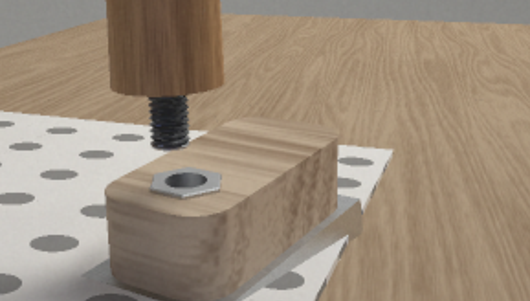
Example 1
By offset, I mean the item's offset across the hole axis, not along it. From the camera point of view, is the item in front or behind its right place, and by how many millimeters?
In front, 5.0 mm
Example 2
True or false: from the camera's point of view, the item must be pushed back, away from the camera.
True
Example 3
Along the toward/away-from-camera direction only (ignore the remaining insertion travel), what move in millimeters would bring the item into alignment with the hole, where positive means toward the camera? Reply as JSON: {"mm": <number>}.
{"mm": -5.0}
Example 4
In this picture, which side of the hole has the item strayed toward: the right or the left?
It has strayed toward the left.
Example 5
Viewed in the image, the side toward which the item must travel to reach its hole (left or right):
Right
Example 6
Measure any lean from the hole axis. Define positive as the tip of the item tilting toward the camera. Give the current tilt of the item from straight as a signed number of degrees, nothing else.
4
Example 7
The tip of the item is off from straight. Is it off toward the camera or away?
toward
